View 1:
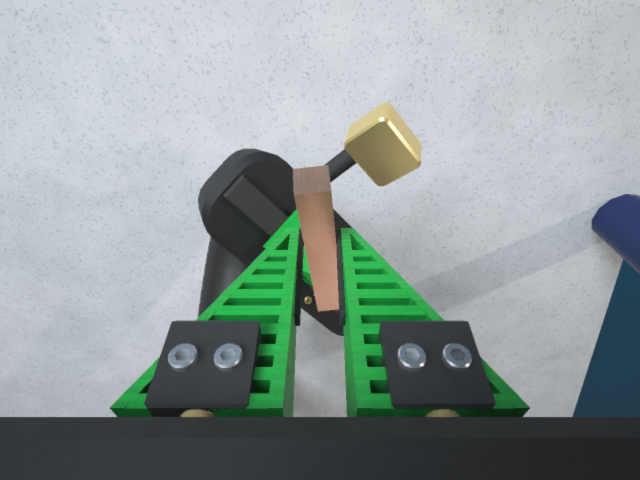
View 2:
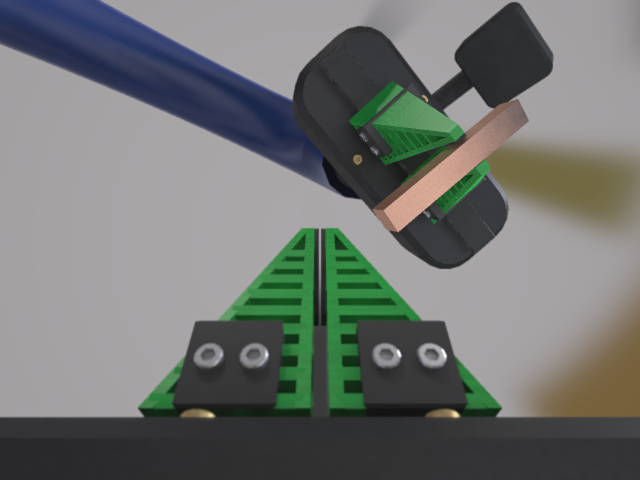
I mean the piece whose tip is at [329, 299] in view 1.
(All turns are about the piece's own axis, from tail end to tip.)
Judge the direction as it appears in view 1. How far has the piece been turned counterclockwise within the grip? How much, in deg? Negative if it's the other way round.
4

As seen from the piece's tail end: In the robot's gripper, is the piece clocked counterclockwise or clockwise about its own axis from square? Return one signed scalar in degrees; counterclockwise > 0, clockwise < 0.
4

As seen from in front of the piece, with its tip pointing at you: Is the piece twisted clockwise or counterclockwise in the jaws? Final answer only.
clockwise
